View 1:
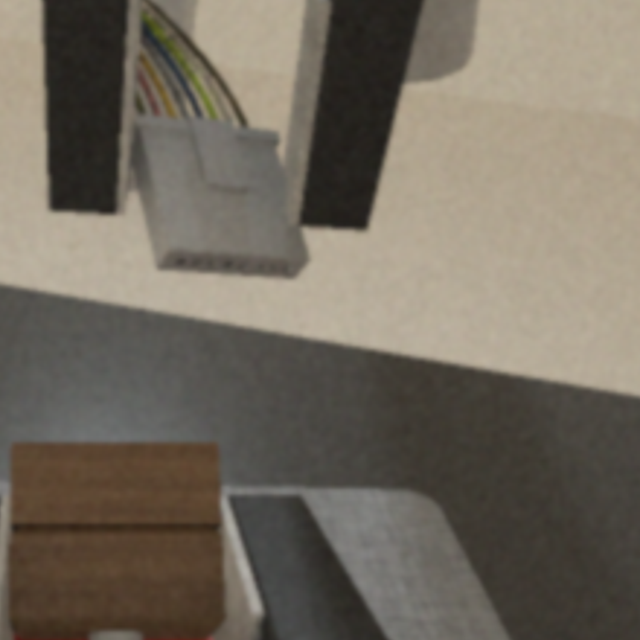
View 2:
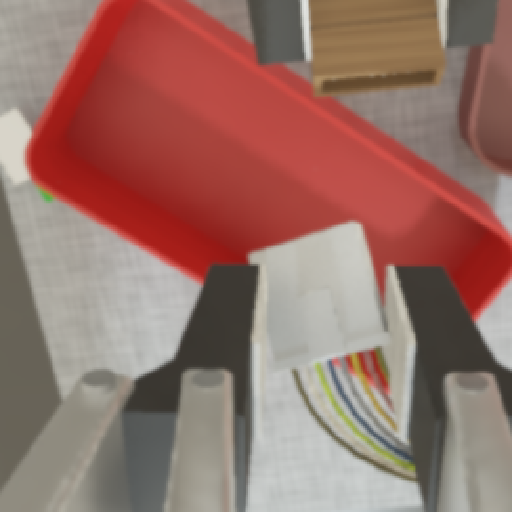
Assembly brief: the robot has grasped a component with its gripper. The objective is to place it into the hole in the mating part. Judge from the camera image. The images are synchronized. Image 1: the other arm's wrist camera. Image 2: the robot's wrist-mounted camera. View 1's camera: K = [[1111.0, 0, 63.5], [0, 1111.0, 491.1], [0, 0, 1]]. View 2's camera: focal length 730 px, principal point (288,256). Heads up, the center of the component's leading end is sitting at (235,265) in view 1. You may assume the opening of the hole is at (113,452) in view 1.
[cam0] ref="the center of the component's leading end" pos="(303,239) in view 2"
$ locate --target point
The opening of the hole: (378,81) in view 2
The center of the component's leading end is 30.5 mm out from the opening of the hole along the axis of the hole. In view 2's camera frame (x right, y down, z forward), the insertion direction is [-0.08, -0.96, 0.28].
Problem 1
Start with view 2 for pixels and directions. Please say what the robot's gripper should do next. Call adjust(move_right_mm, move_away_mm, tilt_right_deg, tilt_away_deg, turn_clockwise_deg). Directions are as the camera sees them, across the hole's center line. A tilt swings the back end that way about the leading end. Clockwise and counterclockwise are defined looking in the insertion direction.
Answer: adjust(18.5, -4.3, -9, -7, 19)

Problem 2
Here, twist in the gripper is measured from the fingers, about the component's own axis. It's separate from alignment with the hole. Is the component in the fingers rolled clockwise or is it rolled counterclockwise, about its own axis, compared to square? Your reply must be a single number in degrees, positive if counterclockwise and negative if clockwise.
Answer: 20
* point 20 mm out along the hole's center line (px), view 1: (111,313)
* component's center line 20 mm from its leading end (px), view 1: (205,156)
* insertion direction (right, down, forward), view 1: [0.00, 0.95, -0.30]
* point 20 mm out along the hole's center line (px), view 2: (390,171)
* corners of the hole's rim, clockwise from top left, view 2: (321,80), (437,69), (433,82), (321,92)
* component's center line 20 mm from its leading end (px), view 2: (329,336)
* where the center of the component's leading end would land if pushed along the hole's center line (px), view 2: (291,102)
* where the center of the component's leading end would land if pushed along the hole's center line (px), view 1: (245,466)

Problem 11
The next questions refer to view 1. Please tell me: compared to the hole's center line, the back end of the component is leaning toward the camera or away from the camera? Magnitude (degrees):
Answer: away, 6°

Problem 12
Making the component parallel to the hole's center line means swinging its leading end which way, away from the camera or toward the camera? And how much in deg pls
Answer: away, 6°
